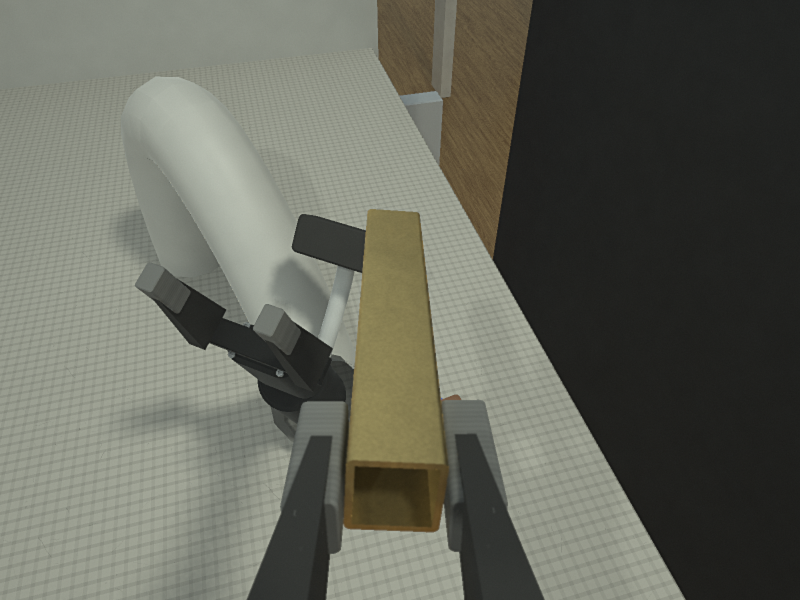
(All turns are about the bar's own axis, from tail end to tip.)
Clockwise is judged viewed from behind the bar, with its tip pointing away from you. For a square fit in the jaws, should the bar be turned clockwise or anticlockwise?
anticlockwise
